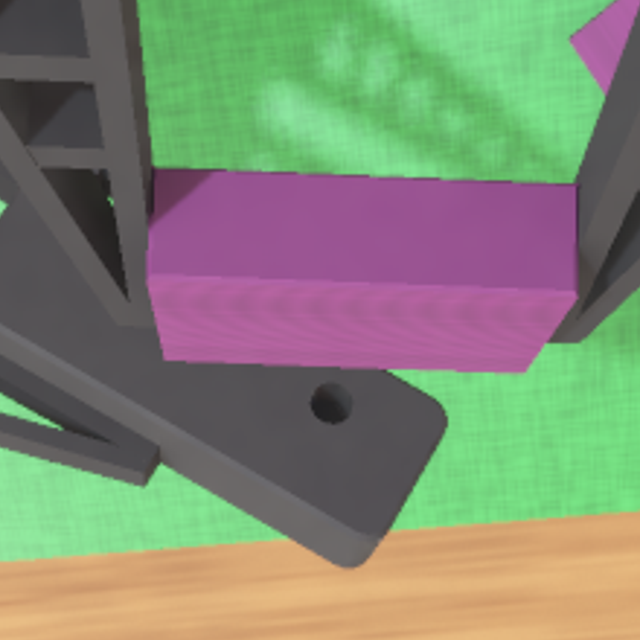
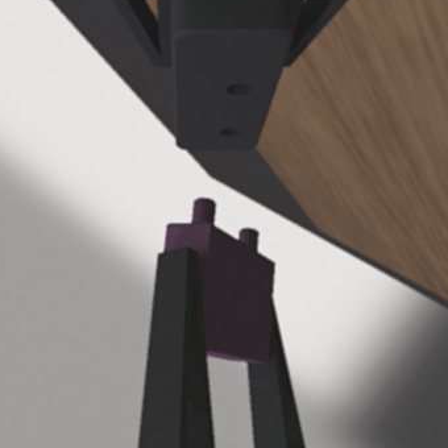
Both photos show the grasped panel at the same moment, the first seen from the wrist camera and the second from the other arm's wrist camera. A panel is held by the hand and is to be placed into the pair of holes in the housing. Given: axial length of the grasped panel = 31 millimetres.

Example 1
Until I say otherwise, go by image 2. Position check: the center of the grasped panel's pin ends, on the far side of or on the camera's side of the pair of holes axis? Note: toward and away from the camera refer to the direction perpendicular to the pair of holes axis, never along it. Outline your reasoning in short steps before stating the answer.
Image 2: leading end at [228, 215], pair of holes at [234, 112]
Image 1: leading end at [342, 340], pair of holes at [245, 353]
Let g be the gap along the axis, d the offset away from image 2's camera, and s the offset to the right in image 2
s ≈ -1.6 mm
In image 2 it looks 22.9 mm out along the axis: 0.93 g + 0.38 d = 22.9
In image 1 it looks 9.8 mm across the axis (right is positive): 0.97 d + 0.25 s = 9.8
Solving: g = 20.3 mm, d = 10.5 mm
Answer: far side
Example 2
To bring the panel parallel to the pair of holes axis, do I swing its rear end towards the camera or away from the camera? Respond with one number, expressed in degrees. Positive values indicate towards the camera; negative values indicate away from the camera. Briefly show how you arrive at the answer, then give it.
If it were straight, the panel would be seen about 77° from end-on
It's seen about 75° from end-on
Its rear end leans 77 - 75 = 2° towards the camera, so its leading end points away from the camera
Answer: -2
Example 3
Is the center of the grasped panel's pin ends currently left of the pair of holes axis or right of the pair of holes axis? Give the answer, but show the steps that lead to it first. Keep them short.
Leading end at [228, 215], pair of holes at [234, 112]
Gap along the axis ≈ 20.4 mm
Pushed straight in, it lands at [227, 130]
Its miss has a component of 7.2 px left
Scale that way ≈ 4.46 px/mm
Offset = 7.2 / 4.46 = 1.6 mm
Answer: left
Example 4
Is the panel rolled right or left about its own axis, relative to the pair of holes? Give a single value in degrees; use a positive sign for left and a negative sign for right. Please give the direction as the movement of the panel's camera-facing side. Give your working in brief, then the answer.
Across its leading end, its midline runs from [219, 216] to [238, 215]
Matched to the pair of holes, that would run from [218, 214] to [239, 216]
So it's rolled about 28° left
Answer: +28
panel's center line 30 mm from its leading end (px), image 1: [364, 234]
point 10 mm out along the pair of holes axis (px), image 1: [252, 321]
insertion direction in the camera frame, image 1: [-0.11, 0.16, 0.98]
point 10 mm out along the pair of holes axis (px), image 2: [235, 156]
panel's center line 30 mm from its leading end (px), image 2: [216, 351]
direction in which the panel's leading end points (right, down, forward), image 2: [0.11, -0.96, 0.26]
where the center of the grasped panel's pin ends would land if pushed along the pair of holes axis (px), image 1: [318, 402]
